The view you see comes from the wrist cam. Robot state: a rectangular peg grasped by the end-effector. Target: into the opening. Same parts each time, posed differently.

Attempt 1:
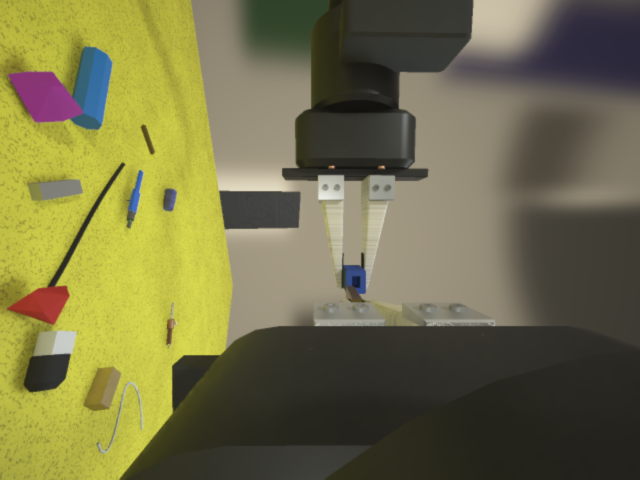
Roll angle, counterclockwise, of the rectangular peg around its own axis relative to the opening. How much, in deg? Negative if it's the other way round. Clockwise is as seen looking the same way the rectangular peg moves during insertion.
0
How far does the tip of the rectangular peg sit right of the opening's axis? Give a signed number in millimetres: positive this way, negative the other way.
-4.6
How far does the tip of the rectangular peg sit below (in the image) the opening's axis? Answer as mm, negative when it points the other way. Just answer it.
5.8
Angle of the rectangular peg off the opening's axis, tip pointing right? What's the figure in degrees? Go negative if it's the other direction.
2
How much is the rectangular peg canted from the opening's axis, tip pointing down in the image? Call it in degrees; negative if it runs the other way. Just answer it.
4
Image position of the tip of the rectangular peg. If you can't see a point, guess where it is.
[349, 291]
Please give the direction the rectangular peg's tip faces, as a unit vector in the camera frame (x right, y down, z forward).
[0.02, 0.02, 1.00]
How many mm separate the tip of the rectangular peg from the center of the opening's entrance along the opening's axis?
Hard to tell from nearly end-on: probably 0 to 11 mm. A side view would settle it.

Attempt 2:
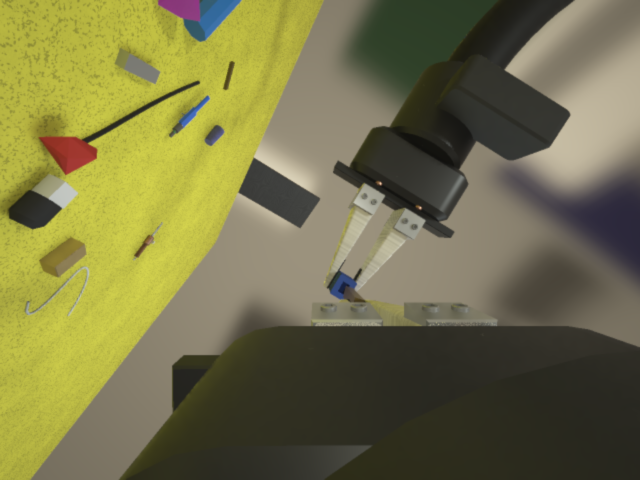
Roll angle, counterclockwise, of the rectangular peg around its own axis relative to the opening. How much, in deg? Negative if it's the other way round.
15
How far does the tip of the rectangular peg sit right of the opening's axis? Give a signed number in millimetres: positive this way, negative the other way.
1.9
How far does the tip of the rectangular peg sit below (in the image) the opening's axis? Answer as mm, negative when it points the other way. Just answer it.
0.8
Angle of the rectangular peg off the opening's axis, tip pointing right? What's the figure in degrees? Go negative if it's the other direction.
1
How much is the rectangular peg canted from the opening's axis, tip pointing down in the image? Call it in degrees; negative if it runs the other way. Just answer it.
3
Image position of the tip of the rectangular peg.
[348, 292]
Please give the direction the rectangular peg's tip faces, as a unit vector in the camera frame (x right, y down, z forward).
[-0.01, 0.04, 1.00]
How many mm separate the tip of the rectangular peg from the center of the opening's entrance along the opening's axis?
Hard to tell from nearly end-on: probably 0 to 20 mm. A side view would settle it.

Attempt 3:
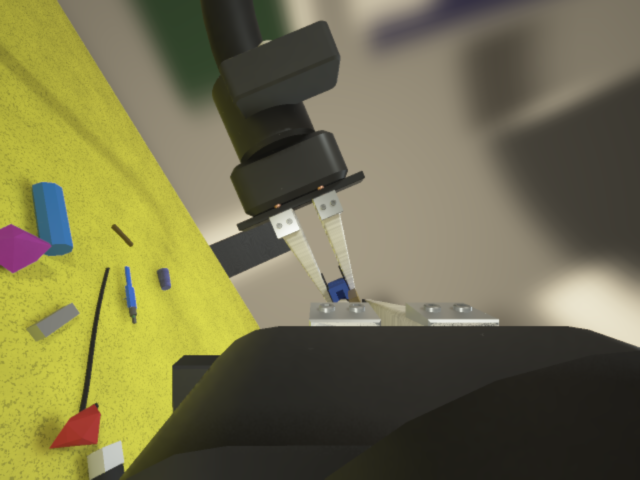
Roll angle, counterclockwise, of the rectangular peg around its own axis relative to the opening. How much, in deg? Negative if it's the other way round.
2
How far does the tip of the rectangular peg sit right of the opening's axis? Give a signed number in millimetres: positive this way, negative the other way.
7.4
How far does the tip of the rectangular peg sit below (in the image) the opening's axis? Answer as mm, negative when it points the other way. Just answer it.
-3.9
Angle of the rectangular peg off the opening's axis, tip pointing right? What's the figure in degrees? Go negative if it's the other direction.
6
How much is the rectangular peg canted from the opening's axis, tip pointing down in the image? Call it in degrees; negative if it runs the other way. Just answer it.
5
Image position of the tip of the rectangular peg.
[353, 294]
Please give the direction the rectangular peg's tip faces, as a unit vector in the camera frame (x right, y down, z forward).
[0.10, 0.08, 0.99]
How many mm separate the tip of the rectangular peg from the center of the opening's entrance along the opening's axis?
Hard to tell from nearly end-on: probably 1 to 22 mm. A side view would settle it.

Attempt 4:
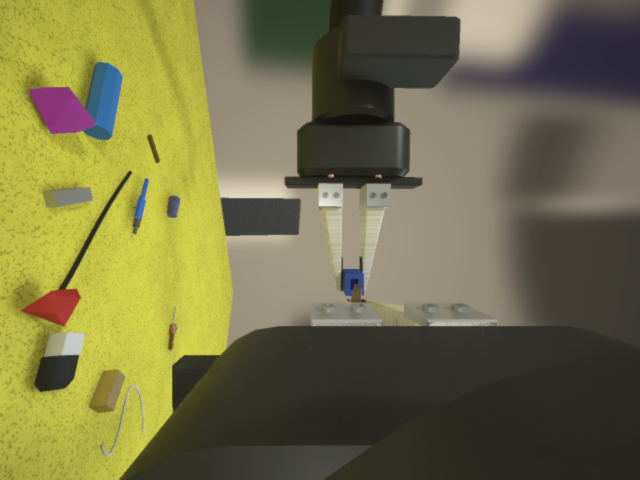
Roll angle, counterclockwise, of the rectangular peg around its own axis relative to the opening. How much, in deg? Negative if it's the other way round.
0
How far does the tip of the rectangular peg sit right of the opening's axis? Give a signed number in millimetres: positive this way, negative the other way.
0.9
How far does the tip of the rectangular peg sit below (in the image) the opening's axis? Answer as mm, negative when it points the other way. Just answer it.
1.2
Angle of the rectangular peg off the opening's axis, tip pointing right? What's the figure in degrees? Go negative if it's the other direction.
10
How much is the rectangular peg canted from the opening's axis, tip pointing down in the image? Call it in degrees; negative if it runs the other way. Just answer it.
0
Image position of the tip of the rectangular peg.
[358, 289]
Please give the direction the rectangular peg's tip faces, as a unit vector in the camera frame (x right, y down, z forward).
[0.17, -0.02, 0.99]
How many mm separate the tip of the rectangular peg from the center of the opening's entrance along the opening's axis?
Hard to tell from nearly end-on: probably 1 to 21 mm. A side view would settle it.

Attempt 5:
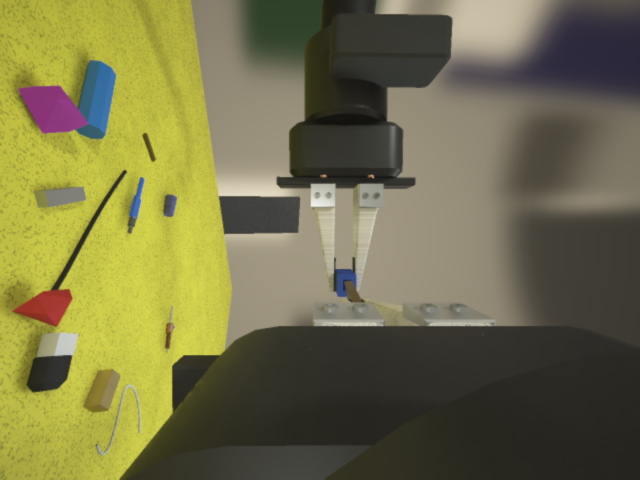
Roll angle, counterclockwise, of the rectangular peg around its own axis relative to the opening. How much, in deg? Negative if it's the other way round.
6
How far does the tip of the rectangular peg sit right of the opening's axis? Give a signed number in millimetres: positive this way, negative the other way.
0.1
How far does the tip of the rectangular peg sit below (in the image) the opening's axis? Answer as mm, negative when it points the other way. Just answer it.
-1.3
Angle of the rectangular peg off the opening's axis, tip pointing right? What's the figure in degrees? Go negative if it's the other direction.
1
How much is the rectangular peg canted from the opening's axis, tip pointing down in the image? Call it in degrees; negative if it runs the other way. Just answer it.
-3
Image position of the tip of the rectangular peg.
[348, 286]
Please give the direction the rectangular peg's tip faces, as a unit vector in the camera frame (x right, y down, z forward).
[0.01, -0.07, 1.00]
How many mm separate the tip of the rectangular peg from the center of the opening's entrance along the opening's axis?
Hard to tell from nearly end-on: probably 0 to 20 mm. A side view would settle it.

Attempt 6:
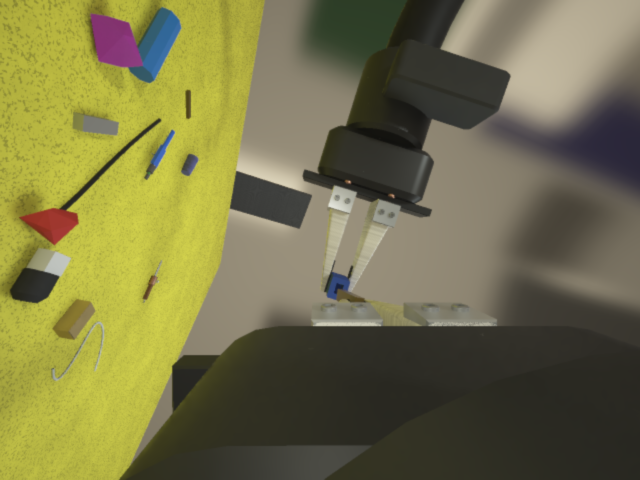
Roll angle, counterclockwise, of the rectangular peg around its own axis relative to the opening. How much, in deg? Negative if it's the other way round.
8
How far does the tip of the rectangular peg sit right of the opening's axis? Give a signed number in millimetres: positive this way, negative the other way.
0.0
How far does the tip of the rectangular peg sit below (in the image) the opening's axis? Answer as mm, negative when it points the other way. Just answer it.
0.1
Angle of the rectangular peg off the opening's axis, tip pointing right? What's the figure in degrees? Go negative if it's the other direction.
-7
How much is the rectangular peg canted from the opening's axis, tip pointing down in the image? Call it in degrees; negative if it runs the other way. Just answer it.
6
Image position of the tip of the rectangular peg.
[340, 294]
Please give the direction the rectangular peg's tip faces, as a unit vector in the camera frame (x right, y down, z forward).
[-0.14, 0.08, 0.99]
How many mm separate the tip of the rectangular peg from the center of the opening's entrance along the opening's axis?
Hard to tell from nearly end-on: probably 6 to 27 mm. A side view would settle it.
